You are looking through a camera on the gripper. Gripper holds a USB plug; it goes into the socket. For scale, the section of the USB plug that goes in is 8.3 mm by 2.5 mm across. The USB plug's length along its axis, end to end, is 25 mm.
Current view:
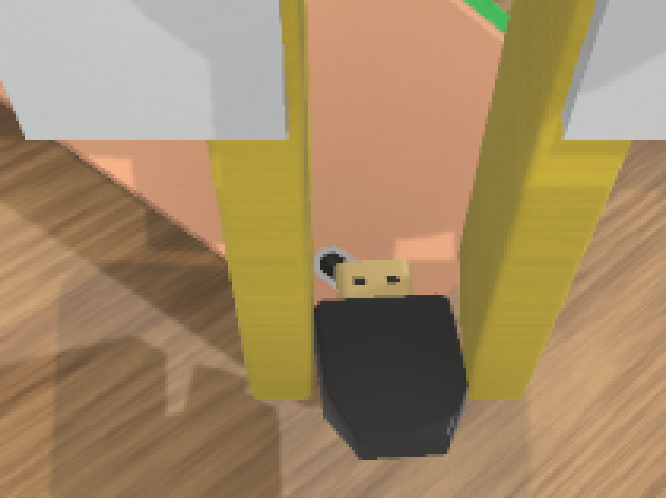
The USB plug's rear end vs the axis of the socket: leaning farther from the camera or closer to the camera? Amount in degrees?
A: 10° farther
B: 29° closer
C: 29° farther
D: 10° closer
C
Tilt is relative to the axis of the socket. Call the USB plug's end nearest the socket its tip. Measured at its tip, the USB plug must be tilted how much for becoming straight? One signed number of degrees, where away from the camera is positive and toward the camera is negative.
+29°
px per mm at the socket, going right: 8.8
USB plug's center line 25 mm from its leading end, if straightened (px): (390, 343)
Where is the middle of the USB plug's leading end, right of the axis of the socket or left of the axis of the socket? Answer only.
right
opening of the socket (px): (352, 278)
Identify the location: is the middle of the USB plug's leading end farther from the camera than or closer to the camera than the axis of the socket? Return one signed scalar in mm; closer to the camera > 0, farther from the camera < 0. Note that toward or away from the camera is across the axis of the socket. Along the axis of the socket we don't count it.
+2.0
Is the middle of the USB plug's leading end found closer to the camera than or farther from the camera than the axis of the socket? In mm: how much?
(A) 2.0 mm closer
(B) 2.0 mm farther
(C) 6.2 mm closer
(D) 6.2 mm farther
A
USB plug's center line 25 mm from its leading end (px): (404, 445)
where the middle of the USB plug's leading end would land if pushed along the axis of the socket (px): (368, 257)
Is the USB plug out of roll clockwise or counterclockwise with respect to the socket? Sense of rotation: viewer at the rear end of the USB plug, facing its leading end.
counterclockwise
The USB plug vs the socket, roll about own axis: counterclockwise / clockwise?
counterclockwise
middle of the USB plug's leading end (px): (371, 266)
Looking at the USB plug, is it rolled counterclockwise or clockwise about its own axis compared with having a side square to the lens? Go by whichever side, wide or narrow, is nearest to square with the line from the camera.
clockwise
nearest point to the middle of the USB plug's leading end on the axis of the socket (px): (354, 288)
